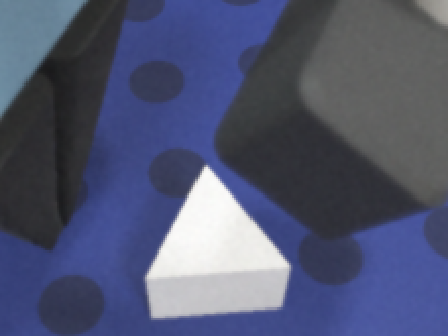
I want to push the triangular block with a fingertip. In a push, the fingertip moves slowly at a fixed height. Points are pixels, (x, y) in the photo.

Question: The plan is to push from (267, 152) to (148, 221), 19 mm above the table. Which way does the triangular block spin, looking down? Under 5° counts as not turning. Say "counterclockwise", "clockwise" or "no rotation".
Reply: counterclockwise
